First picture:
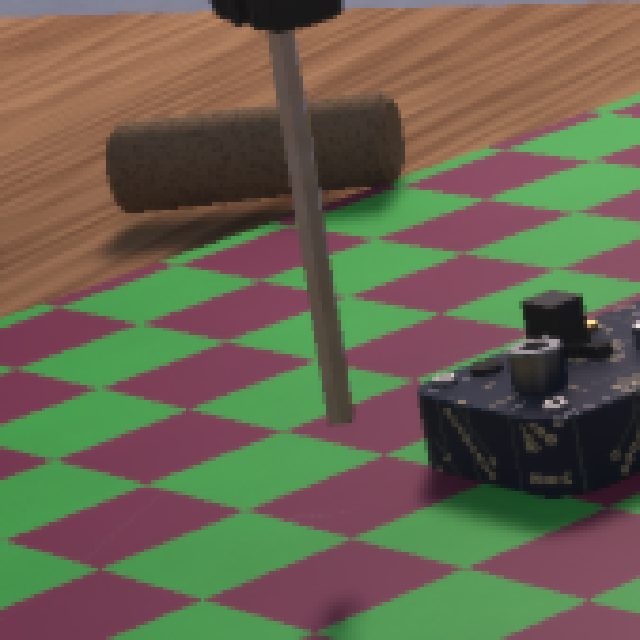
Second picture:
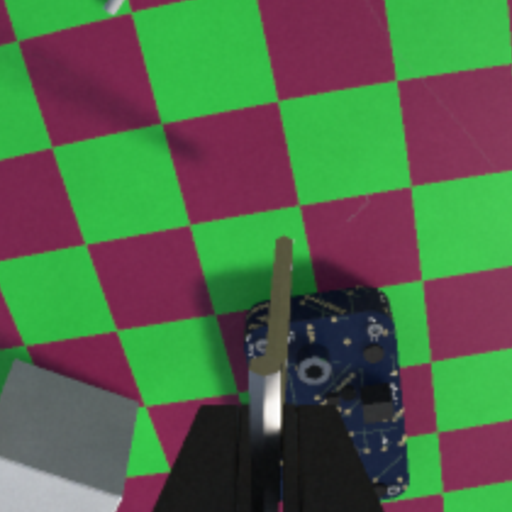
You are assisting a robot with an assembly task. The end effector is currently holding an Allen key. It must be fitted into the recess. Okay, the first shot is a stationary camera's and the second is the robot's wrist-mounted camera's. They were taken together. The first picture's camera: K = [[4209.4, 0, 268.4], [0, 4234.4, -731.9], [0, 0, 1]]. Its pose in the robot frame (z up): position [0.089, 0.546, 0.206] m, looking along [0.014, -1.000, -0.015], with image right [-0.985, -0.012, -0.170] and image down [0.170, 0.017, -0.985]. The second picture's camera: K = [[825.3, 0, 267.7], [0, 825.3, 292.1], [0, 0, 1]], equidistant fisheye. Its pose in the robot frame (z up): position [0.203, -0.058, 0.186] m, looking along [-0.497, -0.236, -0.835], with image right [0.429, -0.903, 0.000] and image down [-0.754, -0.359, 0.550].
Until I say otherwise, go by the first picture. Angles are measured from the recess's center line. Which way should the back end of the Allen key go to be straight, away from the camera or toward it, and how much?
Away from the camera, 2.8 degrees.
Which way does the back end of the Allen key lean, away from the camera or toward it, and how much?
Toward the camera, 2.8 degrees.
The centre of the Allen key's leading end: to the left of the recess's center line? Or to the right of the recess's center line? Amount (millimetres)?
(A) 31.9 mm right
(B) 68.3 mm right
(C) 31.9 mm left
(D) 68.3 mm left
C
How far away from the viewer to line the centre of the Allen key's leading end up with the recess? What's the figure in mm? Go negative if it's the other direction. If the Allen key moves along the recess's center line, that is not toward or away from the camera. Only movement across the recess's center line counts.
23.4
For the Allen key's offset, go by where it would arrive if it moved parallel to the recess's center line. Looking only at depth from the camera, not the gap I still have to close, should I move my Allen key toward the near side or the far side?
Toward the far side.
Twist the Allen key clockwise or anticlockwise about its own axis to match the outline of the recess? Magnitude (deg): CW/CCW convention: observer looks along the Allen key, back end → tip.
Hard to tell from this view: somewhere between 15.0° clockwise and 19.0° anticlockwise. A closer look or another angle would help.
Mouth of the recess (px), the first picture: x=534, y=346
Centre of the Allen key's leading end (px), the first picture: x=341, y=421
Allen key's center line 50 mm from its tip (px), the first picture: x=292, y=104
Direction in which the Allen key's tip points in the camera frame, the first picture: [0.15, 0.99, 0.06]
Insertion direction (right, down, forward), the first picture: [0.17, 0.99, 0.02]
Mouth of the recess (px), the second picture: x=314, y=372
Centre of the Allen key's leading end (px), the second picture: x=284, y=243
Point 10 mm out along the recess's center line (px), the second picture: x=316, y=397
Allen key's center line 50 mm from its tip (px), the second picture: x=275, y=378
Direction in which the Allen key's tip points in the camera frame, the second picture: [0.05, -0.55, 0.84]
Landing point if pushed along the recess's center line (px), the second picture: x=284, y=242
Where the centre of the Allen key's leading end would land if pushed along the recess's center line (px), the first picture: x=341, y=422
